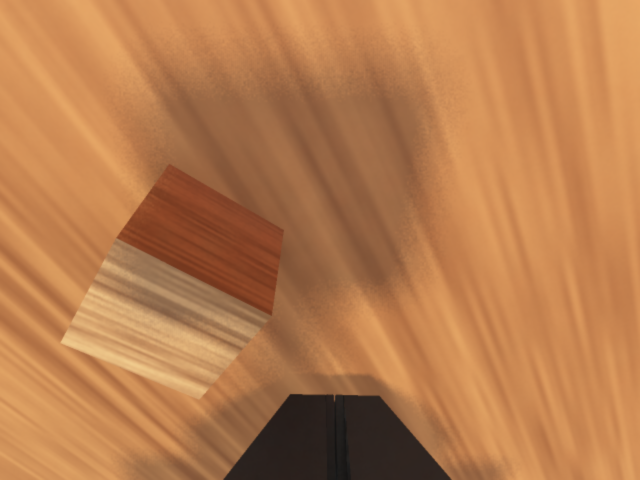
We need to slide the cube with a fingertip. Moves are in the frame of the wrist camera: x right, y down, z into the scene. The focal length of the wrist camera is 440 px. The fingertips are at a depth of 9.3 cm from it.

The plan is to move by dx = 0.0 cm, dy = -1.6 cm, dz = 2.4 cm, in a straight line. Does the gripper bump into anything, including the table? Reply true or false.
true

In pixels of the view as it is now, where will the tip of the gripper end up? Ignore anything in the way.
(331, 308)

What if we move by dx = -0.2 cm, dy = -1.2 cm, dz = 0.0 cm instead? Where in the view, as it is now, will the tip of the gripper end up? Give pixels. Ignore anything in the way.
(323, 345)
